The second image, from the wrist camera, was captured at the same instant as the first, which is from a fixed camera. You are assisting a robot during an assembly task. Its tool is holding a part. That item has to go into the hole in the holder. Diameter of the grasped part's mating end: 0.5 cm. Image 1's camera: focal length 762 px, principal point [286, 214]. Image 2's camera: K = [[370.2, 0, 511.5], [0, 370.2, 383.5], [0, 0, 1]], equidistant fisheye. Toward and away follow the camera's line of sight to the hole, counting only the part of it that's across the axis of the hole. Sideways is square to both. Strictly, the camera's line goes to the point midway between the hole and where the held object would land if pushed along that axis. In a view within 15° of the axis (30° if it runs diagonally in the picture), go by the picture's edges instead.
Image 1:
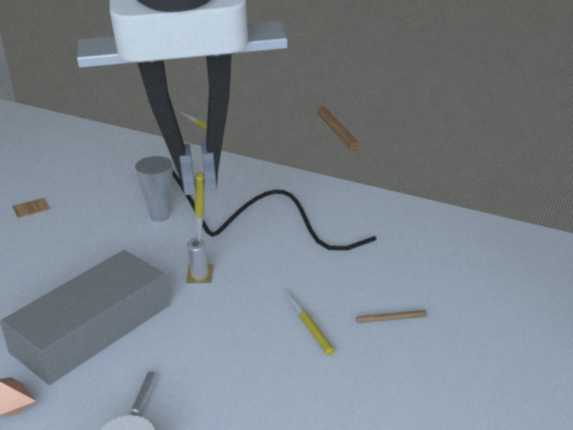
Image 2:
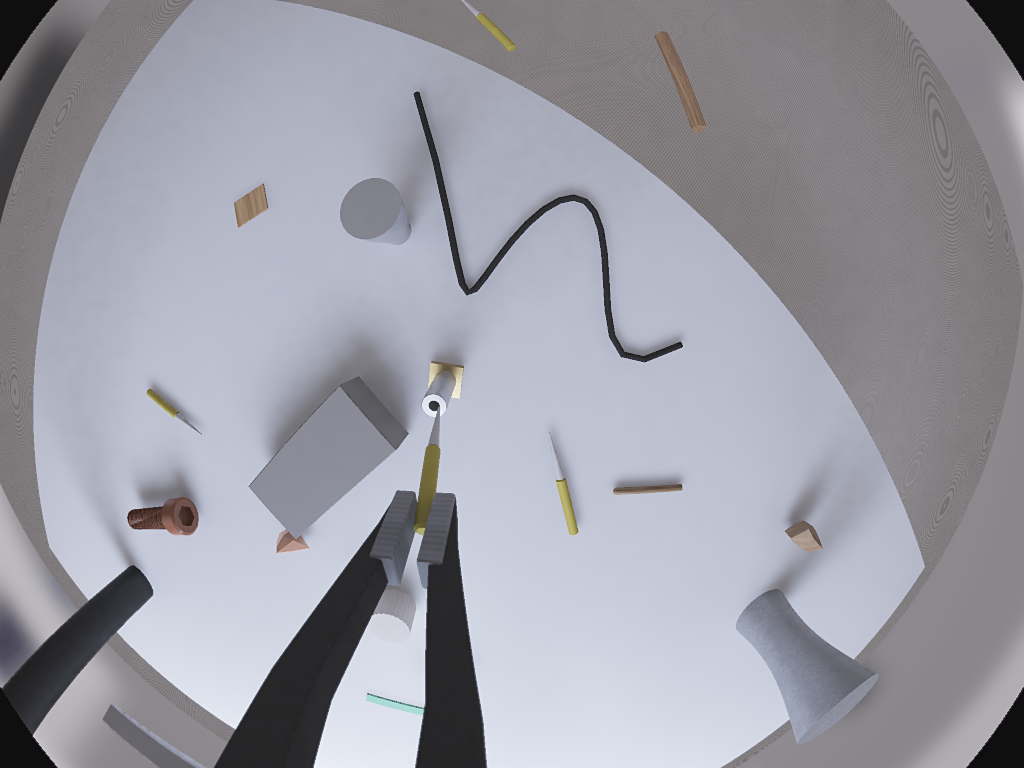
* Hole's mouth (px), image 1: [195, 243]
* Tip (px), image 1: [199, 240]
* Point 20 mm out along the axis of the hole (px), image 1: [192, 223]
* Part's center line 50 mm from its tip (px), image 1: [199, 196]
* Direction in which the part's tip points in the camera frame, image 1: [-0.09, 0.60, 0.79]
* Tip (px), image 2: [439, 407]
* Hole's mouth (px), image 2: [434, 405]
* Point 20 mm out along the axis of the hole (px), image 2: [425, 426]
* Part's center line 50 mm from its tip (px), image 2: [428, 484]
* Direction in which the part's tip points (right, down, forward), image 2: [-0.08, -0.50, 0.86]
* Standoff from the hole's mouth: 1.9 mm
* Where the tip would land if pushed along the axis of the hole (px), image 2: [439, 405]
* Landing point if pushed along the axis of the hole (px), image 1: [199, 242]
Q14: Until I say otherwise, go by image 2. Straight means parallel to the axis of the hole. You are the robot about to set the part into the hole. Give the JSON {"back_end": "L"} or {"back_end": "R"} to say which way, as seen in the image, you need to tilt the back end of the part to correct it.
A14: {"back_end": "L"}
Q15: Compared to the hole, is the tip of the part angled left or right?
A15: Left.
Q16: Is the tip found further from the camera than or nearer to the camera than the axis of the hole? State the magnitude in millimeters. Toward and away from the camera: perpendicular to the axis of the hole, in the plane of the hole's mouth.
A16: Nearer, 1.4 mm
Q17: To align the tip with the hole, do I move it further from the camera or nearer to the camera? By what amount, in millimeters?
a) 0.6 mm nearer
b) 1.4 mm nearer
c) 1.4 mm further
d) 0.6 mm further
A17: c
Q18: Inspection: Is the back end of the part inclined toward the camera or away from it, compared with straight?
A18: The back end is inclined 6° away from the camera.
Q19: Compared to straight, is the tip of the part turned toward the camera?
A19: Yes
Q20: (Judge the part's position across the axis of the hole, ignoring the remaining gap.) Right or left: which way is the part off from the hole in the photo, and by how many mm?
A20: Right, 2.5 mm
